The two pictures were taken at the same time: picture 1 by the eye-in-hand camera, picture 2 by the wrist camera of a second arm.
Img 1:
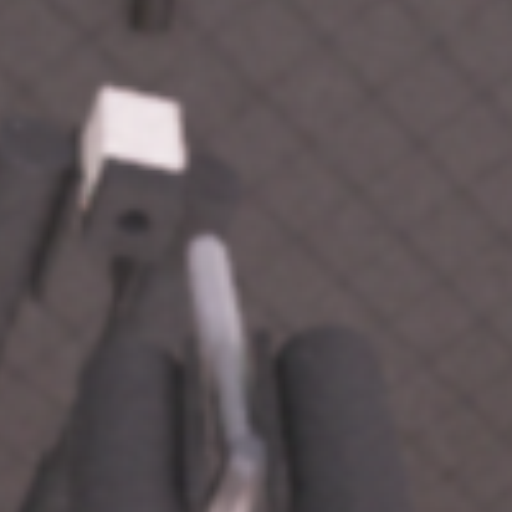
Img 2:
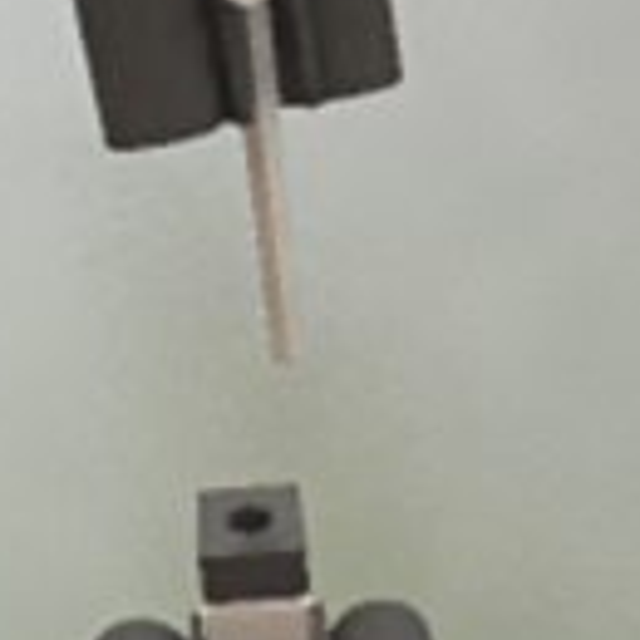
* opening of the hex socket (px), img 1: (133,224)
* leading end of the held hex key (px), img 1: (205,249)
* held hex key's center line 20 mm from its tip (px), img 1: (221,337)
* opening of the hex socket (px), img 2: (249,518)
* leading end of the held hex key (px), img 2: (288,357)
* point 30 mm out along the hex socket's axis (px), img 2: (231,287)
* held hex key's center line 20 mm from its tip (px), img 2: (268,191)
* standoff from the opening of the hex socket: 14.9 mm
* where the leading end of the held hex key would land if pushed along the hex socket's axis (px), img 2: (294,461)
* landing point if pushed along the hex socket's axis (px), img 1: (197,177)
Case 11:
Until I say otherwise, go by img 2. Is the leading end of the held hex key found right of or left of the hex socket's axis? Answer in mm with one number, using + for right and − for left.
5.9
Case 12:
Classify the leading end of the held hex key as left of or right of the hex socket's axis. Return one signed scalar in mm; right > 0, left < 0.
5.9
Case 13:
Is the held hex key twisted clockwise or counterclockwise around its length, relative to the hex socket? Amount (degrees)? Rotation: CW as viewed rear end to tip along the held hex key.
Hard to tell from this view: probably between 18° clockwise and 29° counterclockwise. A closer look or another angle would help.
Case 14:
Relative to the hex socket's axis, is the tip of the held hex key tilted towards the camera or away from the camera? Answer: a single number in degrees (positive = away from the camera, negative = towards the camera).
-11
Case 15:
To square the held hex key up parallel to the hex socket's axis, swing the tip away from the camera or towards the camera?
away
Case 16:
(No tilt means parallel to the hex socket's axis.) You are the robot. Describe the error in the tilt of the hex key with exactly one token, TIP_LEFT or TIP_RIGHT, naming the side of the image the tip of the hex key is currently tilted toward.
TIP_RIGHT
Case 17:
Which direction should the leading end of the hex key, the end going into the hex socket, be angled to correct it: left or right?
left
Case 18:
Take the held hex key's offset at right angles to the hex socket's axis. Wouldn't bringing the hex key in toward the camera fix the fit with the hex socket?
Yes
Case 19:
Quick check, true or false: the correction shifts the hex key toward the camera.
True
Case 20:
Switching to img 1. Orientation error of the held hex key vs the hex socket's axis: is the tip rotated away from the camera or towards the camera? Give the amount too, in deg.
12° away
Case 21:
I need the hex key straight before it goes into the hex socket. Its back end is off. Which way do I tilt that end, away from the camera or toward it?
Away from the camera.
